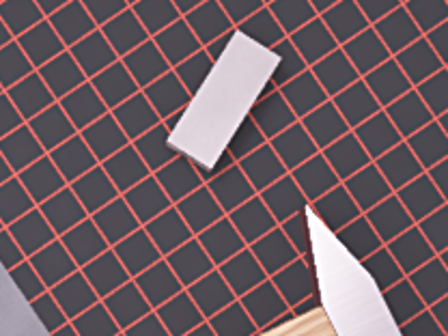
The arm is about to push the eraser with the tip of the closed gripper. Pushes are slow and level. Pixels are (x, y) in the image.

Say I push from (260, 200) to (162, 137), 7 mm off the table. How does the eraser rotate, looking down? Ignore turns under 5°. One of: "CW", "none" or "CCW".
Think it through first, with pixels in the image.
In the image, it goes mostly left.
The center of mass is at (223, 101).
The push's line passes below the center of mass.
Pushing left, below the center of mass, turns it clockwise.
Answer: CW
